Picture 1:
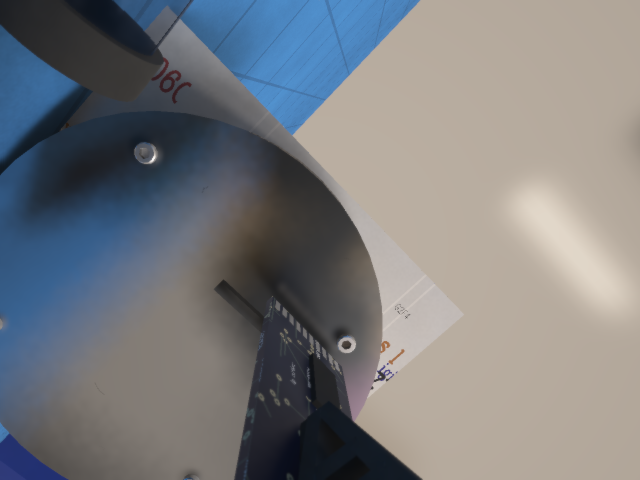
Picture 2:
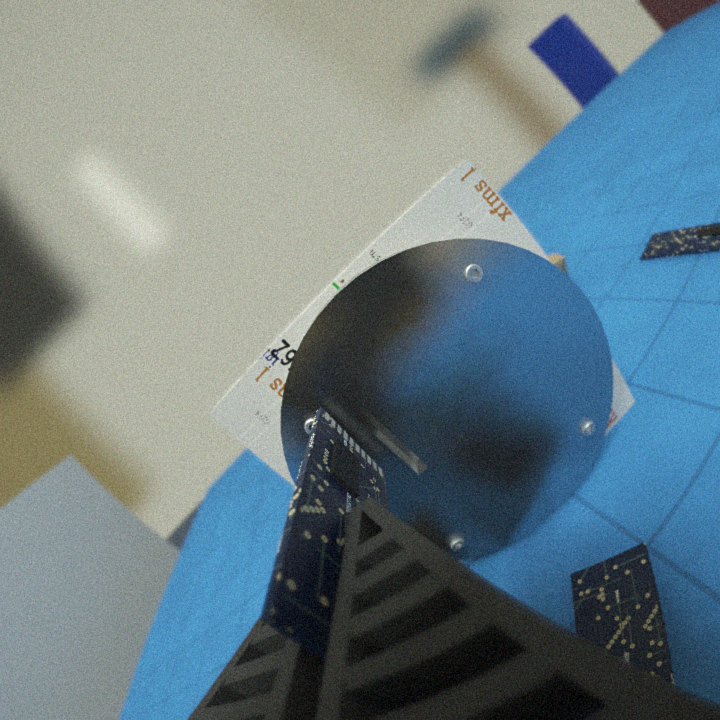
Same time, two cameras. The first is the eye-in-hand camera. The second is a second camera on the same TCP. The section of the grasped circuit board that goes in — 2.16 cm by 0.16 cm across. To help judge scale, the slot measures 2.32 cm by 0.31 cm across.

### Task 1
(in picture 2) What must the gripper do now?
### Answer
Swing the grasped circuit board's rear end 2.6 deg away from the viewer, pivoting on its tip. Turn it 3.6 deg anticlockwise, as seen from its rear end. Move the grasped circuit board 9.5 mm to the right and 3.5 mm away from the viewer. Then slide it straight in.
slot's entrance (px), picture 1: x=258, y=321
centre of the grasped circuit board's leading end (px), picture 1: x=305, y=334
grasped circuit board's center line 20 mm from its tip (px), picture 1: x=308, y=393
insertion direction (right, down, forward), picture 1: [-0.01, -0.22, 0.98]
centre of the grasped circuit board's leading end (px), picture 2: x=351, y=442
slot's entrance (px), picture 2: x=392, y=443
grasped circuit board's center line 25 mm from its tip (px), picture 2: x=349, y=504
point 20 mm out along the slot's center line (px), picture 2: x=406, y=490
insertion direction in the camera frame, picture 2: [-0.05, -0.25, 0.97]
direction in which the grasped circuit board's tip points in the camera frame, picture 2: [-0.01, -0.21, 0.98]
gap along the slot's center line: 2.7 mm
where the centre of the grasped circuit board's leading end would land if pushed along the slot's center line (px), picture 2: x=351, y=437
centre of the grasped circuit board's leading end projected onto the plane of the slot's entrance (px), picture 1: x=305, y=329

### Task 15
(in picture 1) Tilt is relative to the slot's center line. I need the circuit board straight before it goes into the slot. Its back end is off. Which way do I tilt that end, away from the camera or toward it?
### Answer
Toward the camera.

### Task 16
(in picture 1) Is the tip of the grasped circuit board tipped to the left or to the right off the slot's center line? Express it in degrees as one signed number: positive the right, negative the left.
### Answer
-2.7

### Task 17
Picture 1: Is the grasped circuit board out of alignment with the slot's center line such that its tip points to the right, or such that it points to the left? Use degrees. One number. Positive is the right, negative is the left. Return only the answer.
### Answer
-2.7

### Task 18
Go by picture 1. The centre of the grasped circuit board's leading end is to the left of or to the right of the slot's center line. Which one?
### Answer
right
